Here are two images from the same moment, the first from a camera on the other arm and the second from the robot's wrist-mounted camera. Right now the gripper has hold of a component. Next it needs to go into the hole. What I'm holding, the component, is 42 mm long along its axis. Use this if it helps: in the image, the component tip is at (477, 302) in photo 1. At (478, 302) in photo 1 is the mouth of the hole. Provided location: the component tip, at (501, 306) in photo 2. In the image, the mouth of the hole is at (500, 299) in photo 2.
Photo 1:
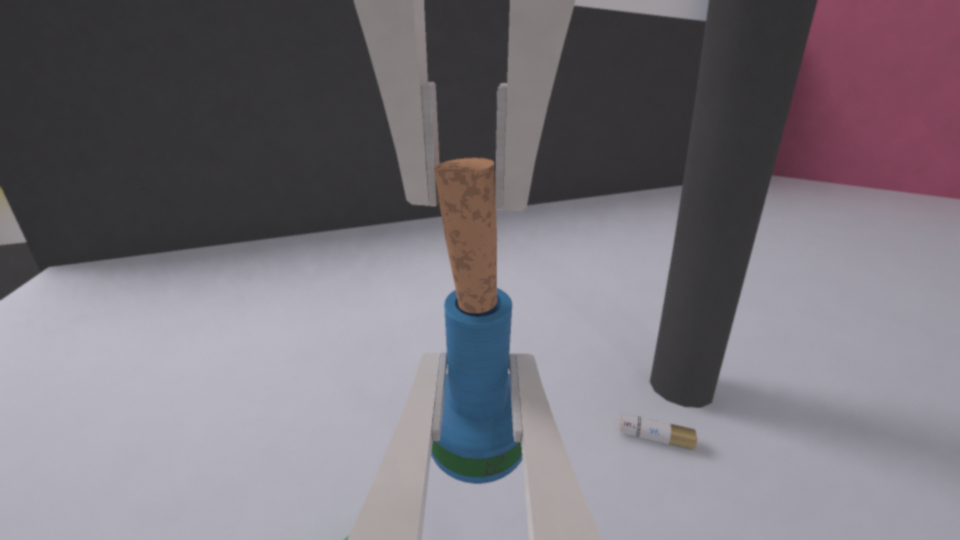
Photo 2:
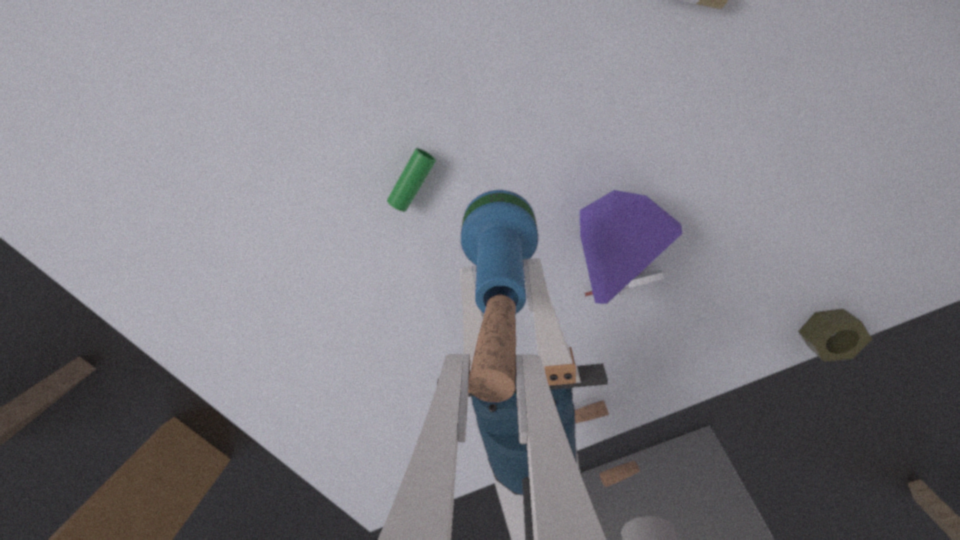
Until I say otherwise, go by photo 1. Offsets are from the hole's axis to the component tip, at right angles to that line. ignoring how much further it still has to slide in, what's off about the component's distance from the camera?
it's too close

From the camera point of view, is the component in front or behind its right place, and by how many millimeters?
In front, 2.5 mm

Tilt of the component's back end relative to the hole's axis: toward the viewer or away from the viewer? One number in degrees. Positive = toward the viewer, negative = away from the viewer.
-3

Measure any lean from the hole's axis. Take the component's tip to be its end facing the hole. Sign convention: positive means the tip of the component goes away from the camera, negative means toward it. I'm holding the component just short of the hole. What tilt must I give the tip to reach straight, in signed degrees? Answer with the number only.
3
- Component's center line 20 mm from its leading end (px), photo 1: (471, 242)
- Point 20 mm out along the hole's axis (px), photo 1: (478, 245)
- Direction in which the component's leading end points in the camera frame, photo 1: [0.08, 0.88, 0.47]
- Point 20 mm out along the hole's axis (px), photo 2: (501, 333)
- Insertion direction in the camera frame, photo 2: [0.03, -0.58, 0.82]
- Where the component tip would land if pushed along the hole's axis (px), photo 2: (501, 304)
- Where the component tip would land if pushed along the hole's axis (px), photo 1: (477, 306)

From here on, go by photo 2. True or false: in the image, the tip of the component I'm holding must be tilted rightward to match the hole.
False
